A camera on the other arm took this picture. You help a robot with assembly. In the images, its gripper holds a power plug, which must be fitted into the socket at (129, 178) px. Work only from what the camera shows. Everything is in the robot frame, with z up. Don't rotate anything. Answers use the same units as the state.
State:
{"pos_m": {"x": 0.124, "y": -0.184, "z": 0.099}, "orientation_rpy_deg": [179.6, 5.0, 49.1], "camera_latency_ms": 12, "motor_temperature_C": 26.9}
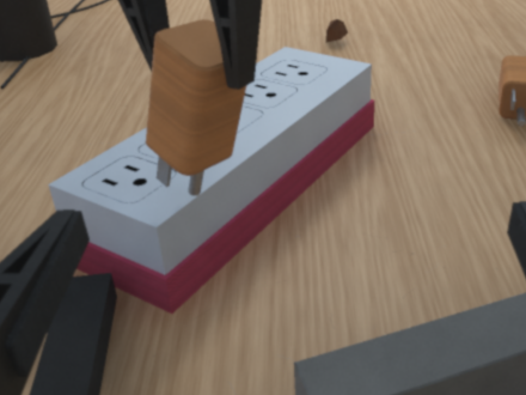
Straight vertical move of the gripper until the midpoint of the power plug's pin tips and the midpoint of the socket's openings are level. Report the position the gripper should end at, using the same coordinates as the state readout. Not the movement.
{"x": 0.124, "y": -0.184, "z": 0.090}
